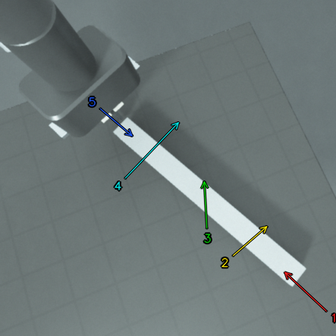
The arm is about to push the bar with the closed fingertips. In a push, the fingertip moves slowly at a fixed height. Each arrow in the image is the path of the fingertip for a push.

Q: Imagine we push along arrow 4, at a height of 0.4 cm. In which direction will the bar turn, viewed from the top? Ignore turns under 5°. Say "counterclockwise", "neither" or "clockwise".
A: clockwise
